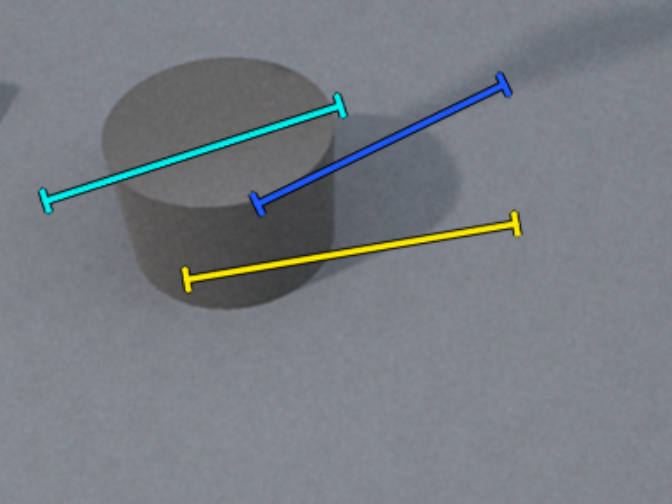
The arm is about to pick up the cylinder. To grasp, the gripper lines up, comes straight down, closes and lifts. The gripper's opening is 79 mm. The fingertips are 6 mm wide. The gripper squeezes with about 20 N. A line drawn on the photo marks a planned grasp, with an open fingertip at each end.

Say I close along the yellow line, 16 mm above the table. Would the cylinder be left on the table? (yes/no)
yes
